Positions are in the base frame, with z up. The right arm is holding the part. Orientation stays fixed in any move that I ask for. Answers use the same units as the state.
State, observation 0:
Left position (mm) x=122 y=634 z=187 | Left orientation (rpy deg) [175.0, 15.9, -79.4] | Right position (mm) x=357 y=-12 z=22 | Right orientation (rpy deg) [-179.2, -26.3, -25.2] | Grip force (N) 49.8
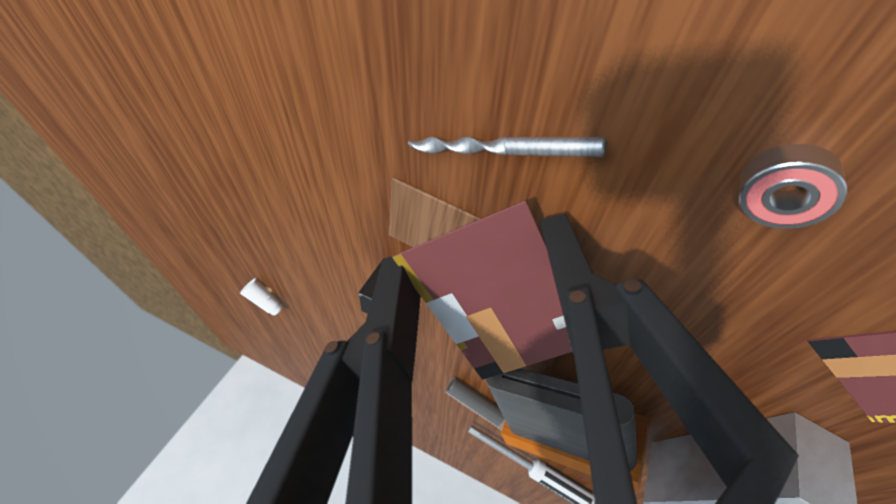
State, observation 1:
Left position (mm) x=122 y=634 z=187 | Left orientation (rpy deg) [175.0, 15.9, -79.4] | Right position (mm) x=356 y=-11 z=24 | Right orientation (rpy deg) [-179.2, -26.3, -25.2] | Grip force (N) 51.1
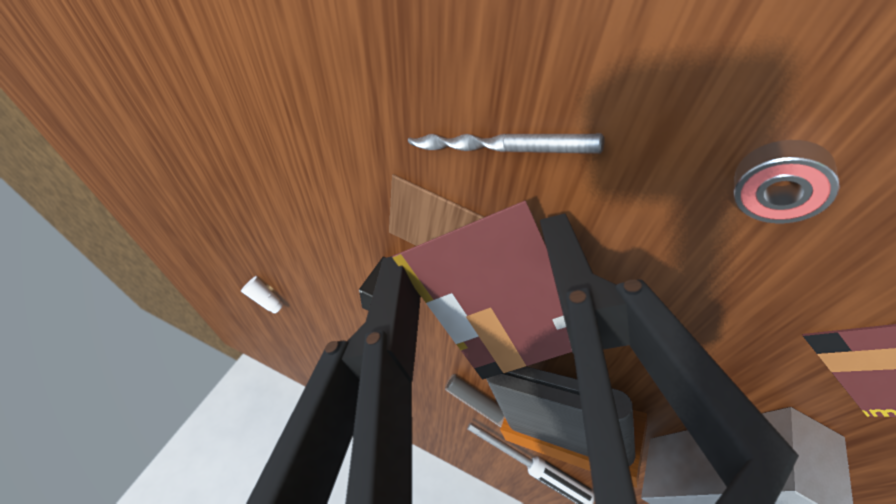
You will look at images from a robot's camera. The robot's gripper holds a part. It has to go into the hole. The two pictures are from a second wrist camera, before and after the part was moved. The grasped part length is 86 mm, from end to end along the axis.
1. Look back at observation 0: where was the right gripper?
x=357 y=-12 z=22

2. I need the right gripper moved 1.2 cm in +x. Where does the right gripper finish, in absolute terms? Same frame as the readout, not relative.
x=368 y=-11 z=24
